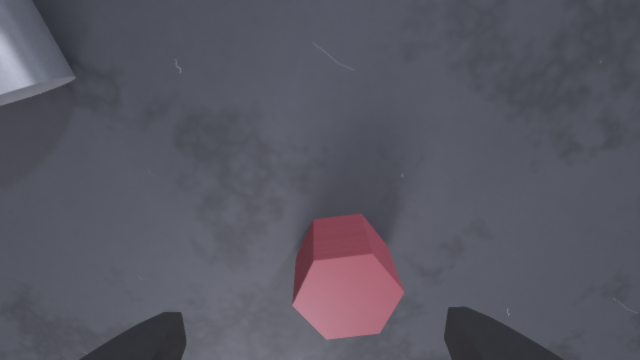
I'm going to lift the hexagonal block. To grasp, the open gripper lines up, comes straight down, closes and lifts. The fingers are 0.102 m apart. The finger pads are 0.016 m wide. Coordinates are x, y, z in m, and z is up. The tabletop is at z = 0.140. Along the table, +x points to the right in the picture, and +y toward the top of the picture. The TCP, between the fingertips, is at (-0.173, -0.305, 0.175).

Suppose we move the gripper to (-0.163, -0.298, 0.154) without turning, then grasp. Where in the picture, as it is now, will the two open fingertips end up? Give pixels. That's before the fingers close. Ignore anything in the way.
(220, 279) and (453, 275)

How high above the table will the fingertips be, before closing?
0.014 m

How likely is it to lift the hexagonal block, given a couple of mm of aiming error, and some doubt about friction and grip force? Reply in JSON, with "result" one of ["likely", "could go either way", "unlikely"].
{"result": "likely"}
